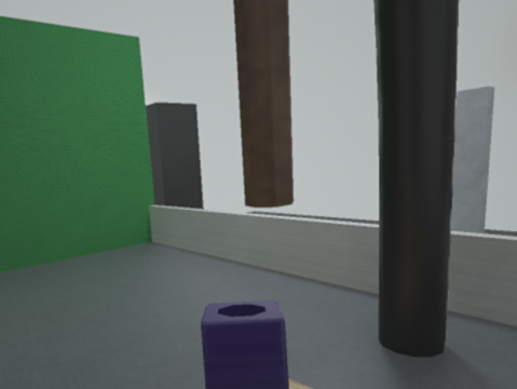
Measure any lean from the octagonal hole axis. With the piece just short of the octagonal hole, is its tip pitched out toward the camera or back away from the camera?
Back away from the camera
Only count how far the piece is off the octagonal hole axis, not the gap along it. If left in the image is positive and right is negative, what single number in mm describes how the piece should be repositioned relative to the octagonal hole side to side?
+6 mm
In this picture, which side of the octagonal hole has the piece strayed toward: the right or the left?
It has strayed toward the right.
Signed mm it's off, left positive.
-6 mm
